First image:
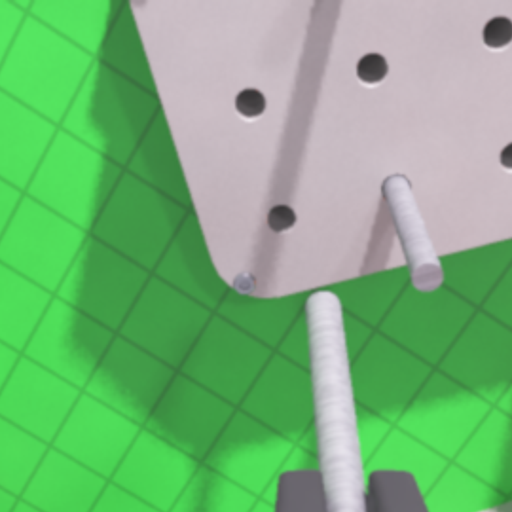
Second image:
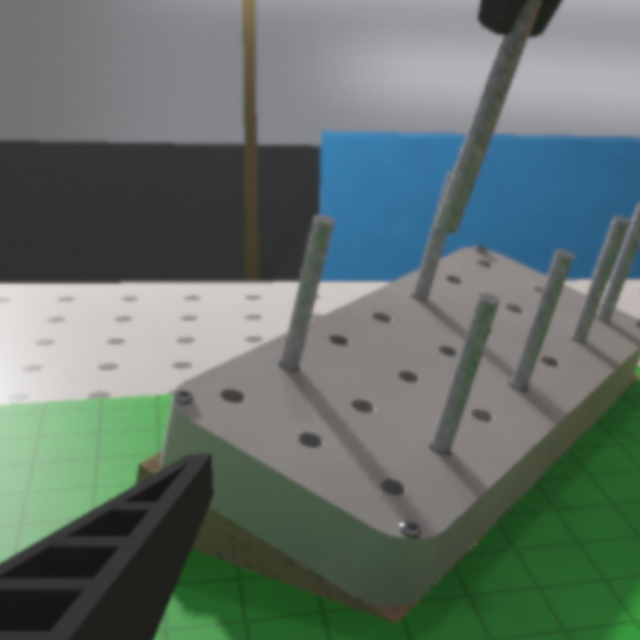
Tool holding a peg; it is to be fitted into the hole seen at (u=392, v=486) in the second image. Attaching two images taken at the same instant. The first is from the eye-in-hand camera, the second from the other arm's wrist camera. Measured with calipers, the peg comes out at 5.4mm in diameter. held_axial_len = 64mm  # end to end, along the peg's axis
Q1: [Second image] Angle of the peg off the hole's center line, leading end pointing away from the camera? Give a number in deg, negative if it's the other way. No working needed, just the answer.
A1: 3
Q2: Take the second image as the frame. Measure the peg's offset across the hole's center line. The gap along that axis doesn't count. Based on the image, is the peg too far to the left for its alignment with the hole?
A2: Yes
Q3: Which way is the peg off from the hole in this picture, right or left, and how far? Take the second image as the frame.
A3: Left, 5.4 mm
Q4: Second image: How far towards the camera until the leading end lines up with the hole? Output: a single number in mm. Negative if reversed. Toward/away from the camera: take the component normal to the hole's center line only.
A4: 9.9
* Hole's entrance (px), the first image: [281, 219]
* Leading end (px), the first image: [322, 307]
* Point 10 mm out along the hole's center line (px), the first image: [282, 236]
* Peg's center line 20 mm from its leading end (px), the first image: [330, 378]
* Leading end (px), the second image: [446, 227]
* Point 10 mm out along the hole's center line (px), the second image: [402, 453]
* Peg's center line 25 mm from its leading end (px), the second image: [482, 127]
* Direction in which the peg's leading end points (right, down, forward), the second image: [-0.31, 0.83, 0.46]
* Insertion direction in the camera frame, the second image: [-0.26, 0.87, 0.42]
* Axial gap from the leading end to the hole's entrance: 65.0 mm
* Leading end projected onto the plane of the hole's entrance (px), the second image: [378, 459]
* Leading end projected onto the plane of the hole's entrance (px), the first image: [303, 171]
